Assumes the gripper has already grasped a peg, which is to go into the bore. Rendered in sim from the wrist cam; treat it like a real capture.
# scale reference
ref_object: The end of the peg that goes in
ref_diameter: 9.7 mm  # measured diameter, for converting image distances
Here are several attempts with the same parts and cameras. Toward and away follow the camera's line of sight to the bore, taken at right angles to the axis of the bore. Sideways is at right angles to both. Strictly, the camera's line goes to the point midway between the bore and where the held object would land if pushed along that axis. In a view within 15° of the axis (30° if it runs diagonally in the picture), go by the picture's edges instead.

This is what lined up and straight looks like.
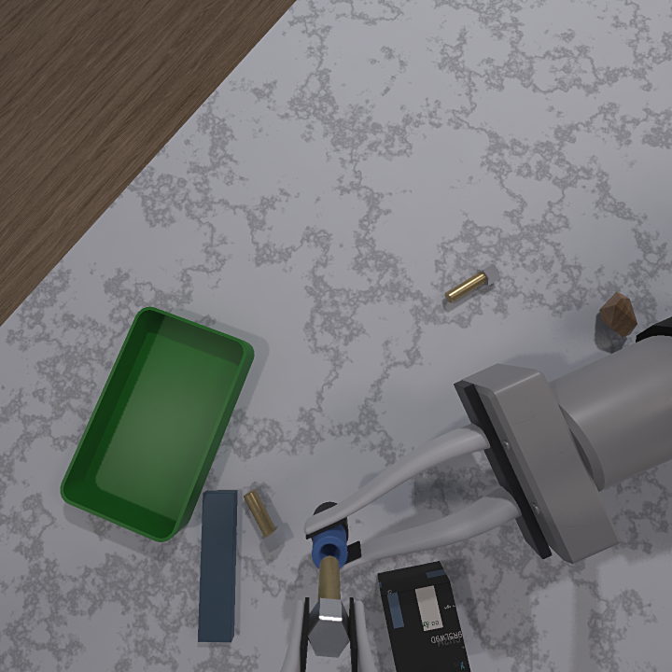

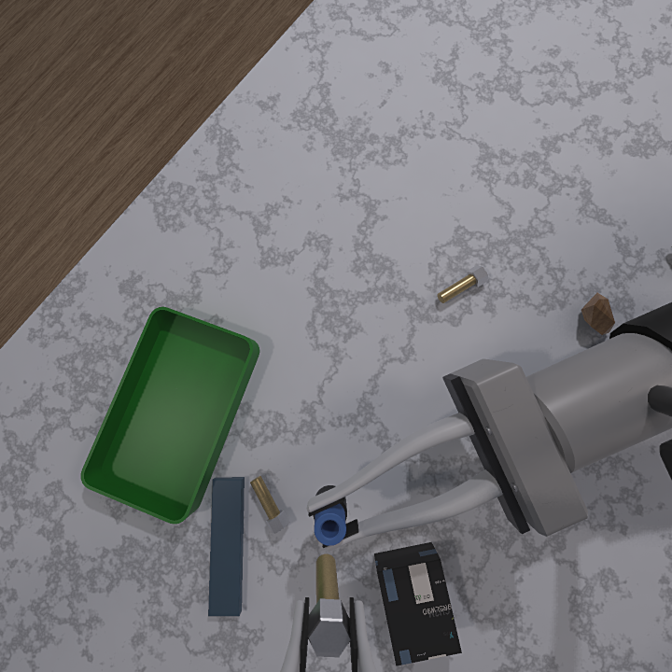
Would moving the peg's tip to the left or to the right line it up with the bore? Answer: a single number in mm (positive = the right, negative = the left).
2

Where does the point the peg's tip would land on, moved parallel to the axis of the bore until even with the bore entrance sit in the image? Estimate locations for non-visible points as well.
(326, 531)

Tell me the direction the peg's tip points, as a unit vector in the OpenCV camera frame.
[-0.06, -0.01, 1.00]

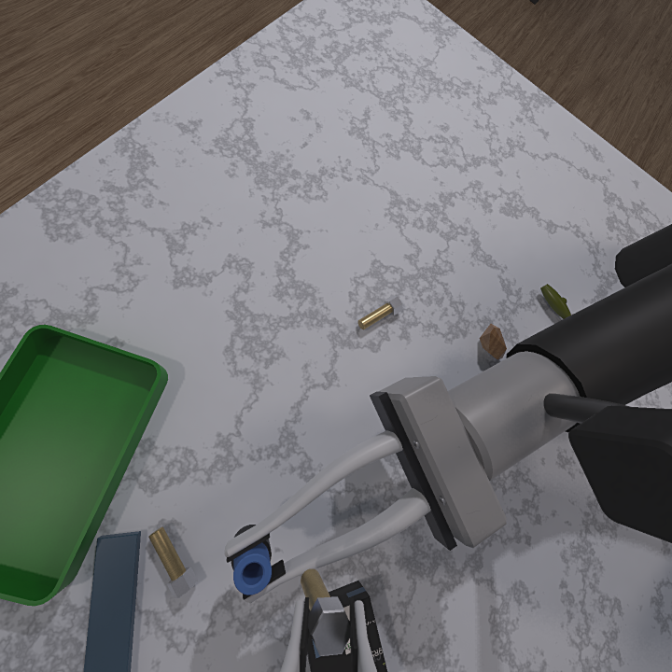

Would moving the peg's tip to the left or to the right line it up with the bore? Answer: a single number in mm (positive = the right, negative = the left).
-26

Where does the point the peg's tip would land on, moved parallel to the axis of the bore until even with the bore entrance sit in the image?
(306, 568)

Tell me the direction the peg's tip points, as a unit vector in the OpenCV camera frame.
[-0.26, 0.19, 0.95]

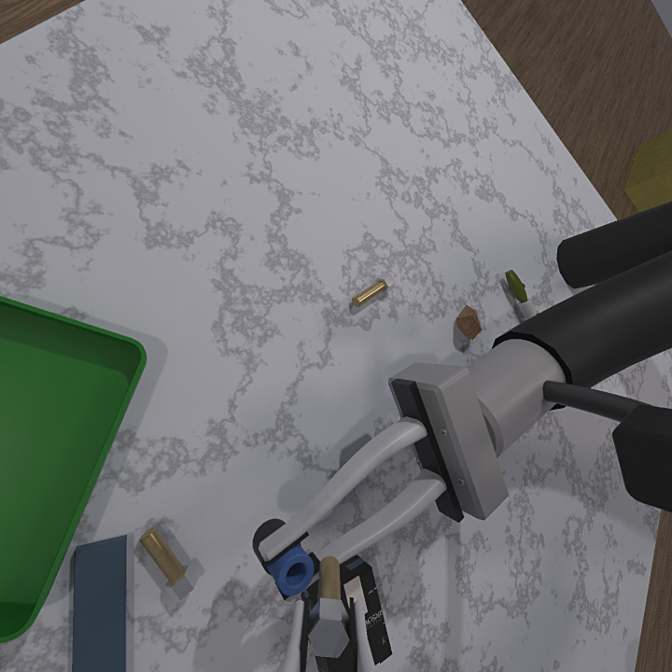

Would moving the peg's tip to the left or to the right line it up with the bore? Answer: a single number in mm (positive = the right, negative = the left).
-14

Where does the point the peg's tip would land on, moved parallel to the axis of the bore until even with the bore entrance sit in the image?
(327, 562)

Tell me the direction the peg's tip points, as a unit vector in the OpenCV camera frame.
[-0.01, 0.02, 1.00]

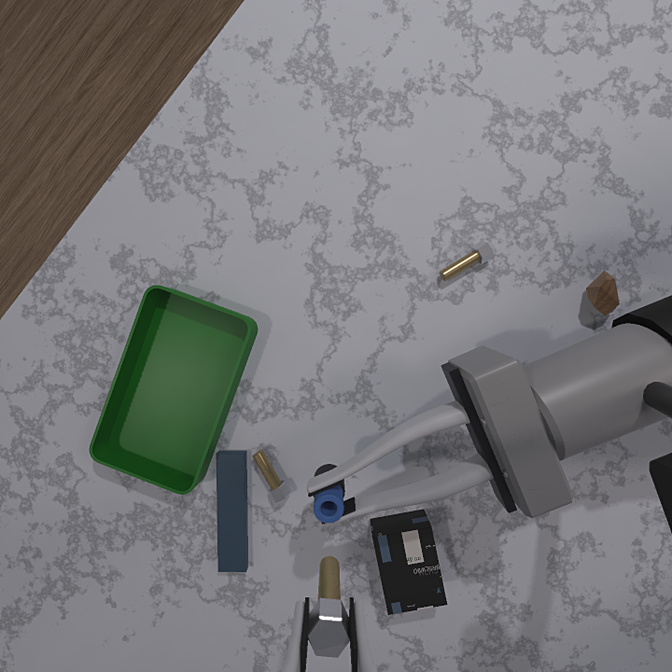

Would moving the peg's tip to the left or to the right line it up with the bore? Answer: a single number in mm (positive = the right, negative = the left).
-1

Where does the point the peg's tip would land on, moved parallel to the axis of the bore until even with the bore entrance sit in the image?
(329, 512)

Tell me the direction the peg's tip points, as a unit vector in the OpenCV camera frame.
[-0.01, 0.02, 1.00]

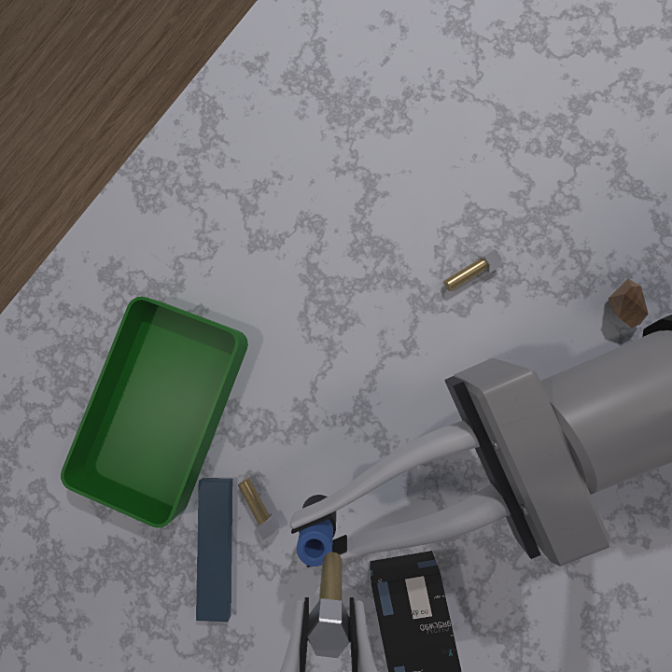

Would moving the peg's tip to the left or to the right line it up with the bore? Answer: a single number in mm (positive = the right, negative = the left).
-10

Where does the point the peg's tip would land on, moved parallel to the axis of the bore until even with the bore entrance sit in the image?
(332, 549)

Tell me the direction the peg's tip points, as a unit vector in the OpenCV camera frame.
[0.03, -0.04, 1.00]

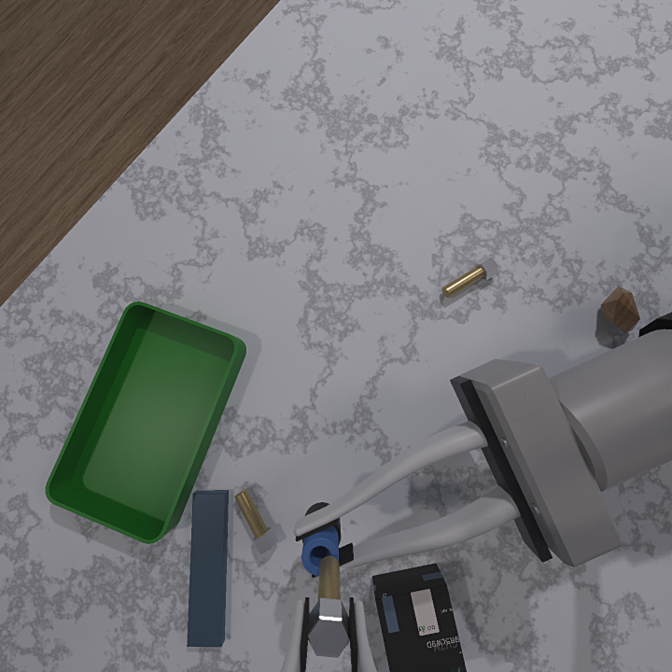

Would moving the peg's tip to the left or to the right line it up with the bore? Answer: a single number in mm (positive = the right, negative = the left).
-5

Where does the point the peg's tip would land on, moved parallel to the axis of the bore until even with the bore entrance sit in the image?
(329, 563)

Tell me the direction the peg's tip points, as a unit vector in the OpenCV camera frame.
[-0.01, 0.02, 1.00]
